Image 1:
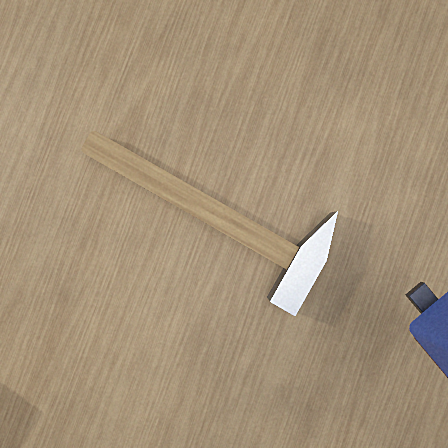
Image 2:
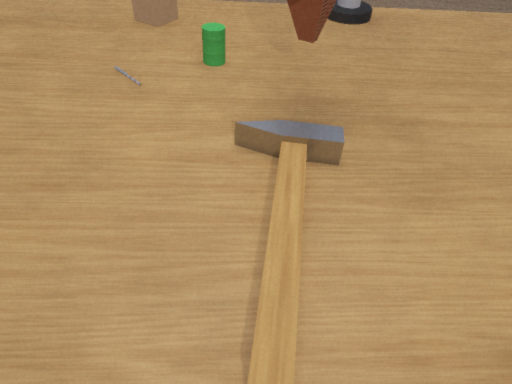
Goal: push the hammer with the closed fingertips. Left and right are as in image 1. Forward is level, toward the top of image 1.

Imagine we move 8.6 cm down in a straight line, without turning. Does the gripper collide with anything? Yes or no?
Yes
